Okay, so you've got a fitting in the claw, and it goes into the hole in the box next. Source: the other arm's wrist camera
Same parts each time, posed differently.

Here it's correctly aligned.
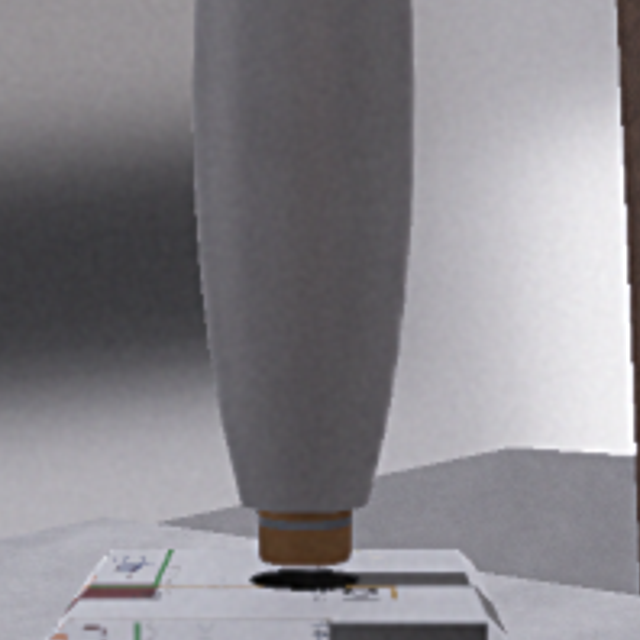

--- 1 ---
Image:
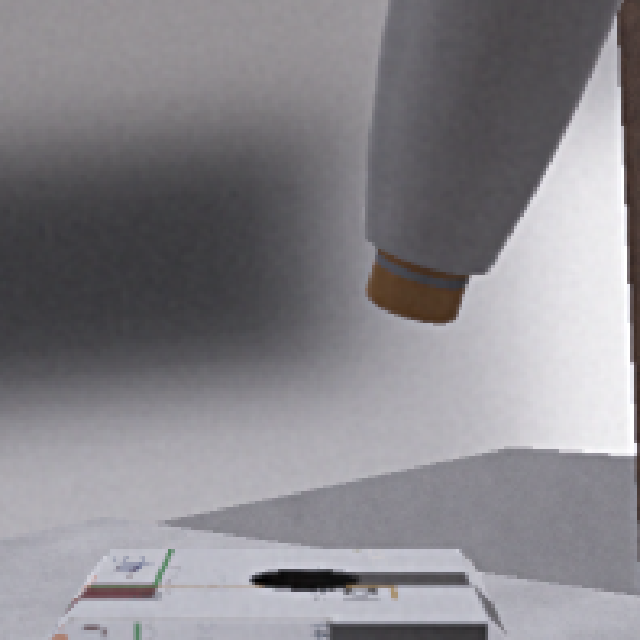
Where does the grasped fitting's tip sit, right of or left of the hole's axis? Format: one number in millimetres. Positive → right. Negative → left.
10
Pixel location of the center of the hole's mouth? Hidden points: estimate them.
[305, 579]
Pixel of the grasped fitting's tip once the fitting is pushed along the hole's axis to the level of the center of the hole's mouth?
[407, 575]
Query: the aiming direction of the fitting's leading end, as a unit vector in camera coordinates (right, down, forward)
[-0.25, 0.84, 0.48]

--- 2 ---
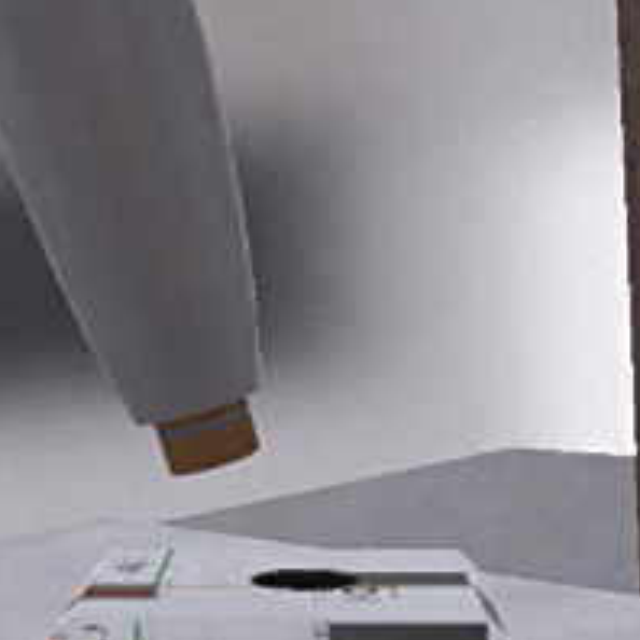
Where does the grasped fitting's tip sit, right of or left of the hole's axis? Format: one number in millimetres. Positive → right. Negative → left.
-9
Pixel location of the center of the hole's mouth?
[305, 579]
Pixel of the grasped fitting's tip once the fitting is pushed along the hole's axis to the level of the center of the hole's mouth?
[217, 582]
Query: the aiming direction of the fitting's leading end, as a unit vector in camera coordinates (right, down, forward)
[0.28, 0.92, 0.27]

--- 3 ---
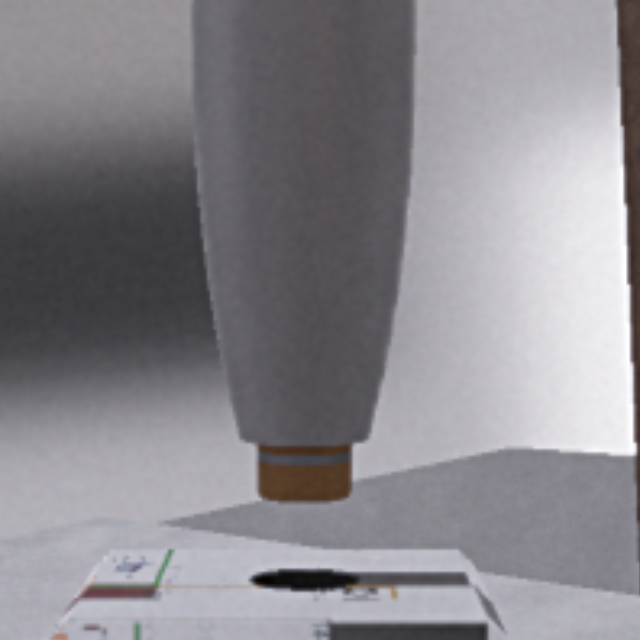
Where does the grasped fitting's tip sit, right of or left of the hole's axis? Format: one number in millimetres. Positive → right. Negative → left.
0
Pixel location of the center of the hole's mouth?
[305, 579]
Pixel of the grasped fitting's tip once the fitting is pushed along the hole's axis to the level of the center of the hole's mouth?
[304, 579]
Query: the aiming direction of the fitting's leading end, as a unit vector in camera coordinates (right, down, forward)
[0.00, 0.97, 0.25]

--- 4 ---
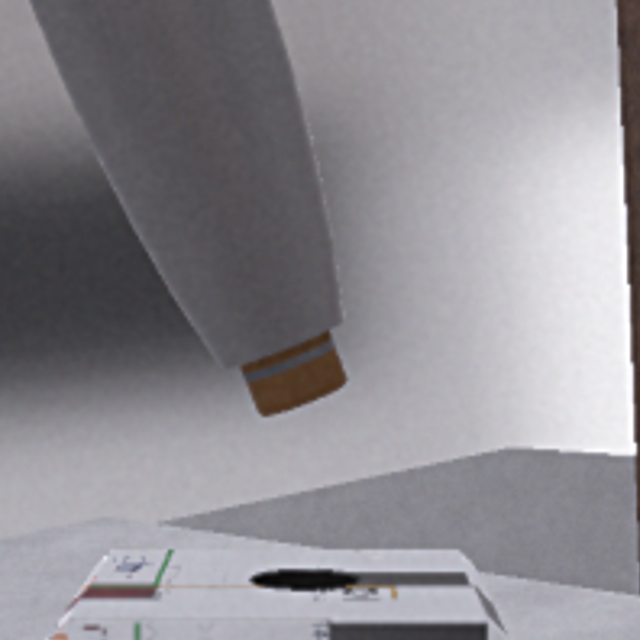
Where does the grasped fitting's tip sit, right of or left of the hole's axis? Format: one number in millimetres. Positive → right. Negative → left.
0
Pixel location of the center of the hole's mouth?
[305, 579]
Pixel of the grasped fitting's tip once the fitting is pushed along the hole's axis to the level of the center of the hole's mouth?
[304, 579]
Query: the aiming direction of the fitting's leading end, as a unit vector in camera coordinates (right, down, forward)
[0.36, 0.90, 0.25]

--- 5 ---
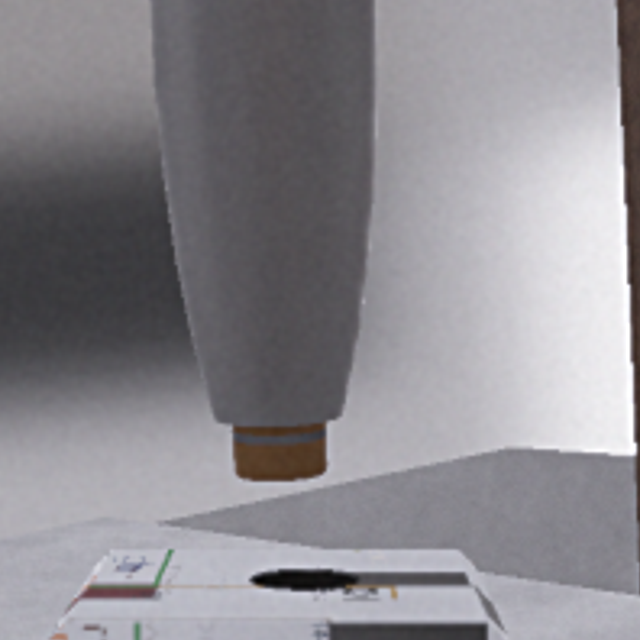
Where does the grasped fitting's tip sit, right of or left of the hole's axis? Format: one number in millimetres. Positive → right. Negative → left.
-2
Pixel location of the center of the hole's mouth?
[305, 579]
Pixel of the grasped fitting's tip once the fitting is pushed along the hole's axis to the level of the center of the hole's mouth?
[281, 574]
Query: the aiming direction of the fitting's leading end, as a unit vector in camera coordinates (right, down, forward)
[0.03, 0.96, 0.29]

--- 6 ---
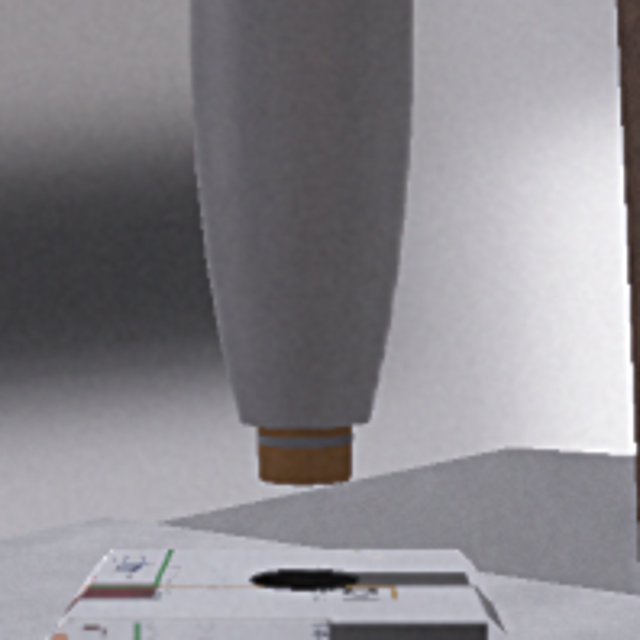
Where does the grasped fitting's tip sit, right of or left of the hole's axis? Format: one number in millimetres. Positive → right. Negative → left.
0
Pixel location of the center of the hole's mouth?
[305, 579]
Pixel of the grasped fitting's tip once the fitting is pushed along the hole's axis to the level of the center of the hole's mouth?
[305, 580]
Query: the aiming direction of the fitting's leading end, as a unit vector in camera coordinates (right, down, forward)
[0.01, 0.97, 0.24]

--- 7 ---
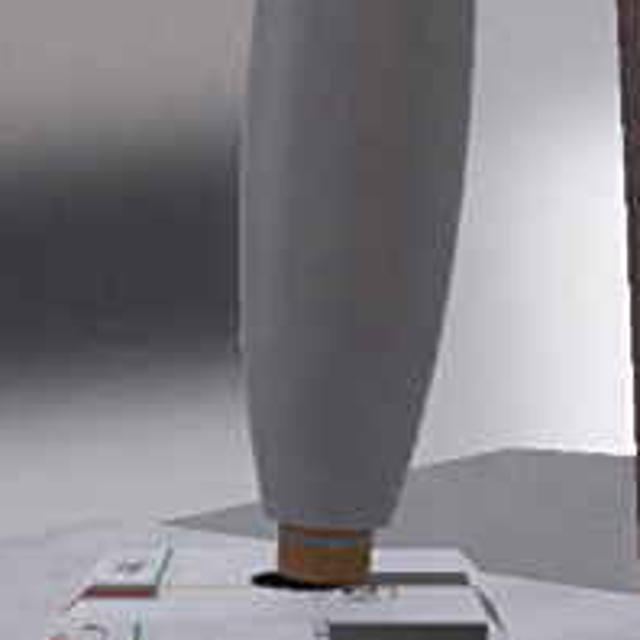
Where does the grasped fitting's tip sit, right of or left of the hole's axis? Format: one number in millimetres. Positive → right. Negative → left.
2
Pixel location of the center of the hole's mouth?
[305, 579]
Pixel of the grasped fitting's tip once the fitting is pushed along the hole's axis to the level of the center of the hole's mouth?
[323, 583]
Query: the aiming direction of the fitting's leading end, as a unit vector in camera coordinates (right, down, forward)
[-0.07, 0.96, 0.28]
